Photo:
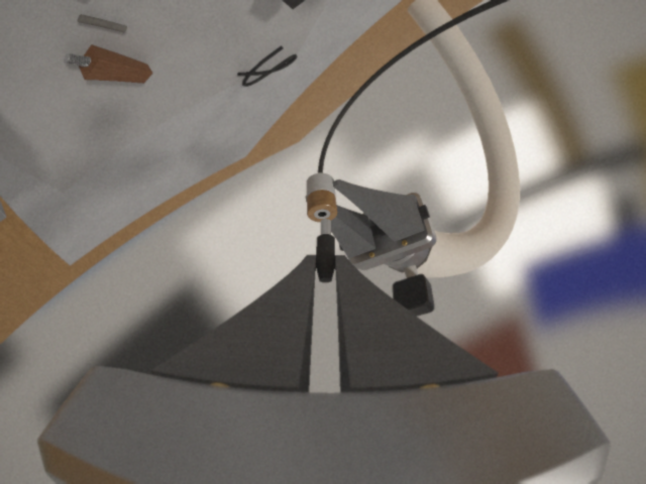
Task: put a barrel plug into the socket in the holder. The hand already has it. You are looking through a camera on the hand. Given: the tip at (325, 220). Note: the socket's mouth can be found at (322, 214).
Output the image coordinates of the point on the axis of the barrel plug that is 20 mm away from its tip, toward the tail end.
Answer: (325, 254)
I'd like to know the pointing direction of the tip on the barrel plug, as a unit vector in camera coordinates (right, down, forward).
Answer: [0.01, -0.86, 0.51]
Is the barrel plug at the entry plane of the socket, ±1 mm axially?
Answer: no
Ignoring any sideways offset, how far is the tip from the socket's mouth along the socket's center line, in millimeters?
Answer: 21.7 mm
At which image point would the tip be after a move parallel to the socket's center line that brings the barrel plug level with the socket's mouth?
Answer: (323, 189)
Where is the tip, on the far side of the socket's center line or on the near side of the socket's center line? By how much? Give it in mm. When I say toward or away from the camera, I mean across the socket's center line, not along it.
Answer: 23.9 mm to the near side
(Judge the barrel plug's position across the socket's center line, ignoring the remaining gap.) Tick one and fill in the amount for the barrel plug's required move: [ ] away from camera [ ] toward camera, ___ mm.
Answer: Away from camera, 23.9 mm
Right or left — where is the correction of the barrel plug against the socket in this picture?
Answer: Left
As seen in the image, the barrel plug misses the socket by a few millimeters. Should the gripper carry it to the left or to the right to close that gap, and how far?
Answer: To the left, 1.8 mm
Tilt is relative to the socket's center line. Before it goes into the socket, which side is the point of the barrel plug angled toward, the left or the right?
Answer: It's angled toward the right.
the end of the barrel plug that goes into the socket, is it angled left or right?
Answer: right
